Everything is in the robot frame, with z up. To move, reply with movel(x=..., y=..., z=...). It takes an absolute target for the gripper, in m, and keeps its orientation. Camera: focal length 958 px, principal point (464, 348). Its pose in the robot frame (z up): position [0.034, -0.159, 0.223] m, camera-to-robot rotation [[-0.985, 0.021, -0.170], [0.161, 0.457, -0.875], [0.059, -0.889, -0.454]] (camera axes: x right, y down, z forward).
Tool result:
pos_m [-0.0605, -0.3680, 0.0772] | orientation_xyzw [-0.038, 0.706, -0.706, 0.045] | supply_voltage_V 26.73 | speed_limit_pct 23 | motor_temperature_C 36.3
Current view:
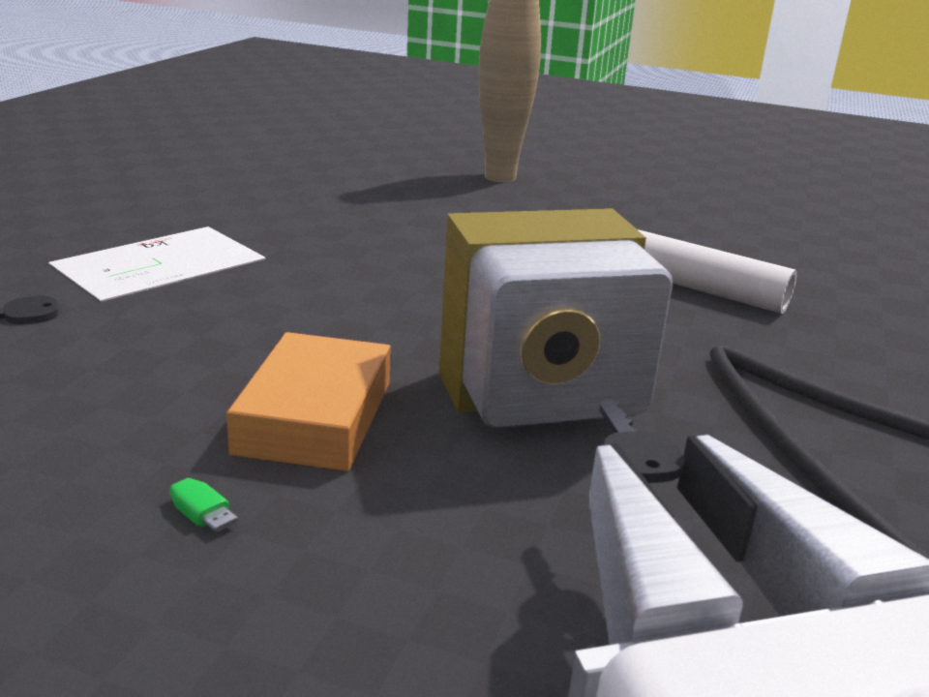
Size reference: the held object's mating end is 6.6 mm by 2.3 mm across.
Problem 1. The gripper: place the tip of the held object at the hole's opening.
movel(x=-0.0543, y=-0.4002, z=0.0794)

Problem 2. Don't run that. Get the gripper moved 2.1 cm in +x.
movel(x=-0.0395, y=-0.3680, z=0.0772)

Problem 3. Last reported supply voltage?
26.73 V
